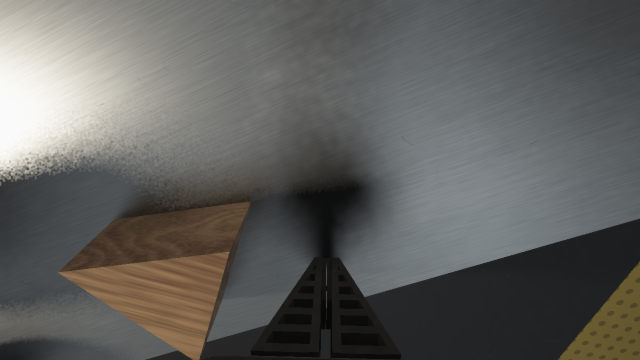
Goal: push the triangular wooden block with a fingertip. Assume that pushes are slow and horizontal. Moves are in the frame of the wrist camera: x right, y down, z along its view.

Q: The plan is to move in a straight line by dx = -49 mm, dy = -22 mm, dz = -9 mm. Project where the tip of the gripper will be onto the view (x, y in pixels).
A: [218, 228]

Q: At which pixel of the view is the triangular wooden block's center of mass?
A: [181, 268]

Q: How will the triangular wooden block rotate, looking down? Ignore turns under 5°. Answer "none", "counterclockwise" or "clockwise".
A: counterclockwise
